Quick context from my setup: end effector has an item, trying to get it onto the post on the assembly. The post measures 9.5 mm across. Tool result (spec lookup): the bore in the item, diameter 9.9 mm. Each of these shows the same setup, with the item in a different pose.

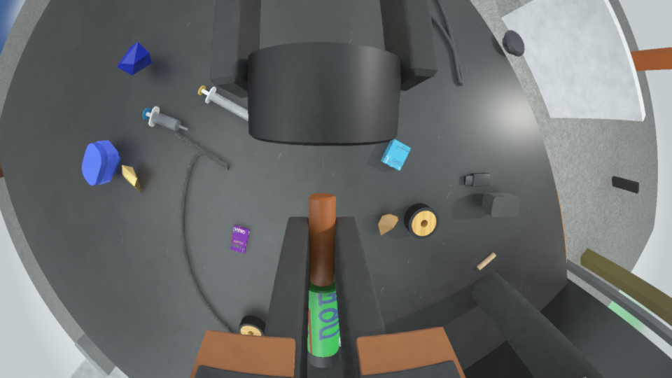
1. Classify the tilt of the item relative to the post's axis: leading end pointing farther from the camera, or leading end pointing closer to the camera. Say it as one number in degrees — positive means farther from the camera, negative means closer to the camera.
10
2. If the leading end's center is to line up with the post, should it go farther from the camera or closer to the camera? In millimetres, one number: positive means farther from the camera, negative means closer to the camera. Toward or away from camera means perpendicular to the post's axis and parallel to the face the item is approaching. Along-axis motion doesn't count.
14
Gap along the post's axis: 21 mm

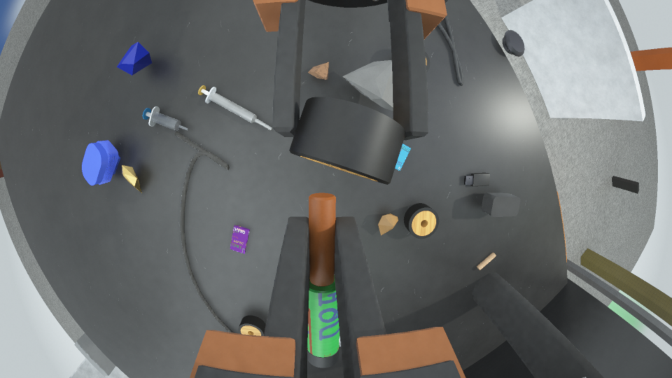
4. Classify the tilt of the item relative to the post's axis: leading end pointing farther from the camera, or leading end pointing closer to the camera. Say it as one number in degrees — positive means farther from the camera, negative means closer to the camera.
-7
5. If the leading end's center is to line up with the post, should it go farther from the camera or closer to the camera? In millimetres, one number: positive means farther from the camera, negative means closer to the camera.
-12
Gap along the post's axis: 8 mm
